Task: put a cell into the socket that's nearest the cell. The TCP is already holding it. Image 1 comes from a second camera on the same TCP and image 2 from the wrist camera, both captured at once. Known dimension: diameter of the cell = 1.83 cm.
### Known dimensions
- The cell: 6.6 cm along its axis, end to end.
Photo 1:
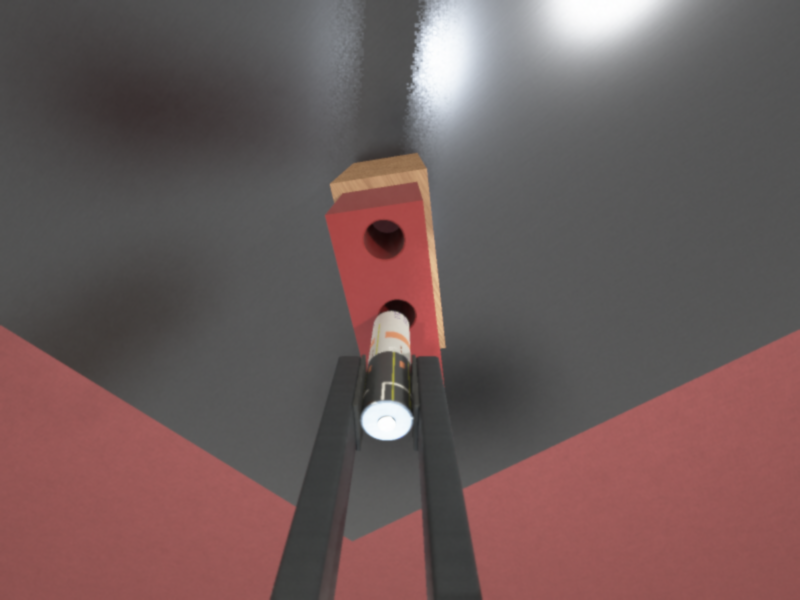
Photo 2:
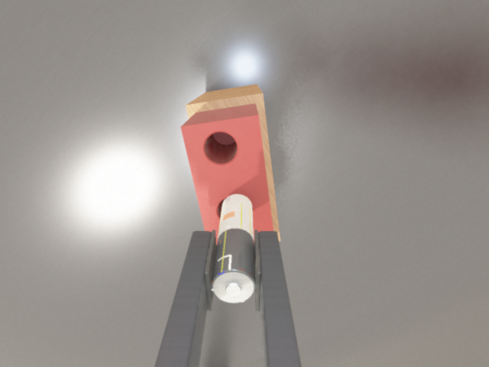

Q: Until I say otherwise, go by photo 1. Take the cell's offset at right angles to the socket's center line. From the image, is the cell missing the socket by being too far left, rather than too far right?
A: Yes
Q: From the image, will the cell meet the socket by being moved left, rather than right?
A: No
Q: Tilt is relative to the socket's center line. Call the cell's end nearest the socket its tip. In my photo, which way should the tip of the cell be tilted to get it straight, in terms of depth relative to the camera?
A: Toward the camera
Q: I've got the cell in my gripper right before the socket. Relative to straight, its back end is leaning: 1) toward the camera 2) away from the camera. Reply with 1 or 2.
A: 1
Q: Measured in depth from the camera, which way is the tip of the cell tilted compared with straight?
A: Away from the camera
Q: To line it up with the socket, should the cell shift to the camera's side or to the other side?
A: the camera's side
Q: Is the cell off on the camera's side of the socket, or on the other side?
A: the other side
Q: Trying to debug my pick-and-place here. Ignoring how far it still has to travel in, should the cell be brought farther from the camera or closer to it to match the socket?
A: Closer
